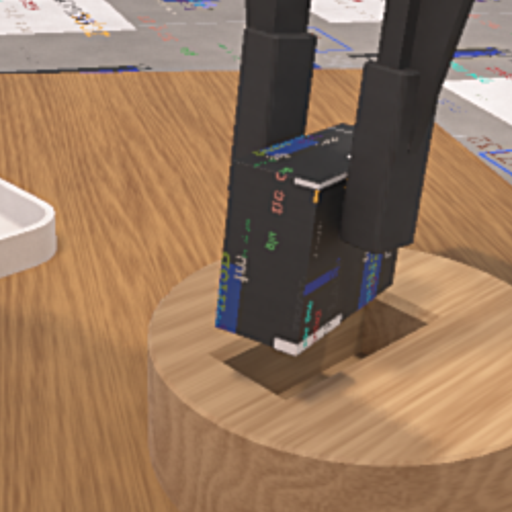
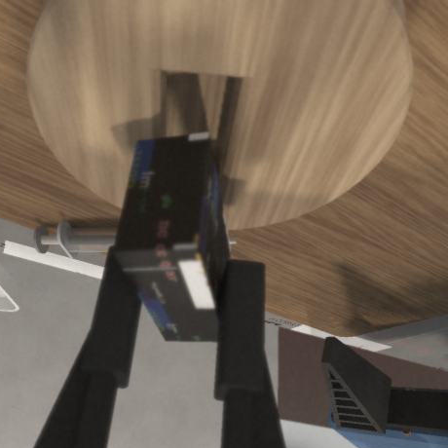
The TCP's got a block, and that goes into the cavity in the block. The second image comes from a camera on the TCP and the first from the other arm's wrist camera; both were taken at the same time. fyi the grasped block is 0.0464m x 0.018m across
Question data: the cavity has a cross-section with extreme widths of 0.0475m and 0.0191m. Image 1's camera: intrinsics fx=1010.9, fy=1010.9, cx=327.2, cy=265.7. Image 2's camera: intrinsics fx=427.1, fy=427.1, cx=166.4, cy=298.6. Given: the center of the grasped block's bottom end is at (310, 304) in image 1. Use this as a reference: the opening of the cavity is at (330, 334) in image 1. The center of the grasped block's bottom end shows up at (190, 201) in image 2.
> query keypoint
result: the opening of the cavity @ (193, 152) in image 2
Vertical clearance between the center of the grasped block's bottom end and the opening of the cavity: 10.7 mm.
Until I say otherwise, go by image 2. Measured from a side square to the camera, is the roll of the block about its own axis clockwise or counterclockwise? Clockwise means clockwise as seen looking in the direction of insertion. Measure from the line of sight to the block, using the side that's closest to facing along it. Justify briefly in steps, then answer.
Across its leading end, its midline runs from (160, 203) to (221, 199)
Square to the camera, that would run from (159, 197) to (221, 205)
So it's rolled about 16° counterclockwise
Final answer: Counterclockwise
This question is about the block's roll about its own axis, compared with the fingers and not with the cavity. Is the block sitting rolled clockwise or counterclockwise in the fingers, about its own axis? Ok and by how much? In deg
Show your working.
Across its leading end, its midline runs from (160, 203) to (221, 199)
Square in the fingers, that would run from (159, 198) to (221, 204)
So it's rolled about 15° counterclockwise
Final answer: 15° counterclockwise
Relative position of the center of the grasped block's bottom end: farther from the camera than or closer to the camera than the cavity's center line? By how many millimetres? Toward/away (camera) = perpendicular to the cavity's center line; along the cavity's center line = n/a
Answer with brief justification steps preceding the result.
Image 2: leading end at (190, 201), cavity at (193, 152)
Image 1: leading end at (310, 304), cavity at (330, 334)
Let g be the gap along the axis, d the offset away from image 2's camera, and s the offset to the right in image 2
s ≈ 0.6 mm
In image 2 it looks 13.3 mm out along the axis: 0.75 g + 0.66 d = 13.3
In image 1 it looks 5.9 mm out along the axis: 0.86 g - 0.39 d - 0.32 s = 5.9
Solving: g = 10.7 mm, d = 8.0 mm
Final answer: 8.0 mm farther
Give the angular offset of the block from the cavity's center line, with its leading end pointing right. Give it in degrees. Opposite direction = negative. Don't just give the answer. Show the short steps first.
Leading end at (190, 201)
30 mm back along its center line: (179, 291)
If it were straight, that would be at (180, 297)
The difference has a component of 1.7 px left
At about 3.88 px/mm, that's 1.7 / 3.88 = 0.4 mm
Its tail end leans asin(0.4 / 30) = 1° that way, so its leading end points right
Final answer: +1
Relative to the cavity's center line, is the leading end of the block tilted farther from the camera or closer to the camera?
Farther
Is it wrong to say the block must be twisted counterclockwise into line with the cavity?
Yes
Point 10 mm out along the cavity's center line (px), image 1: (333, 294)
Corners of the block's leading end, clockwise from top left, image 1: (214, 327), (322, 263), (392, 285), (295, 355)
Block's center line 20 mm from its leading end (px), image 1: (323, 215)
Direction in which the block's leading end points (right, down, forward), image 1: [-0.13, 0.92, 0.36]
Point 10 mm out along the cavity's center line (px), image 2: (190, 181)
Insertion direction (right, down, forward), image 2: [0.11, -0.92, 0.38]
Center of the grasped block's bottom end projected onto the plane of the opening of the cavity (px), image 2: (193, 171)
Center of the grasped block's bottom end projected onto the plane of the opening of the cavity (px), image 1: (307, 348)
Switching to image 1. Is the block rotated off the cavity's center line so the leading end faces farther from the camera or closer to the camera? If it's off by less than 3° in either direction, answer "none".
Closer
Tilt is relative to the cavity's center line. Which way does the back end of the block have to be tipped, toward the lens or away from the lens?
Toward the lens
